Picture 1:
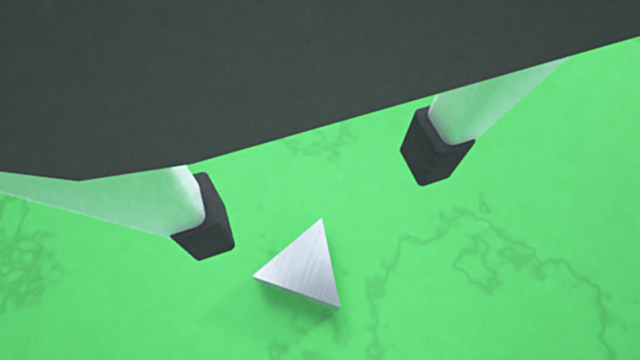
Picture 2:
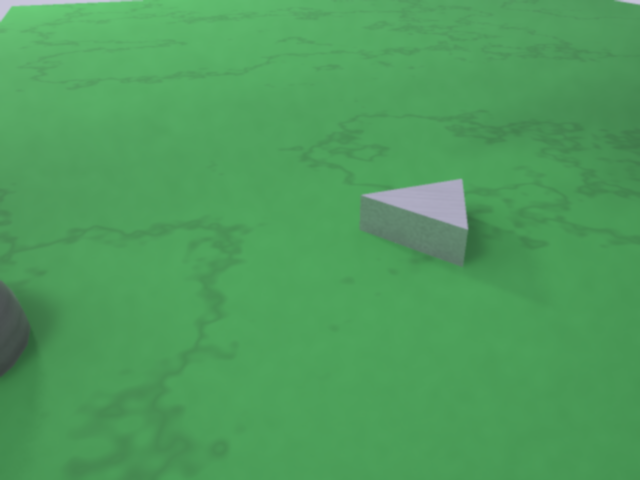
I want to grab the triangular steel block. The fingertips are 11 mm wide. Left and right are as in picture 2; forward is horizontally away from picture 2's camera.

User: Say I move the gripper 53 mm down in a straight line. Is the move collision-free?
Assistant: Yes.
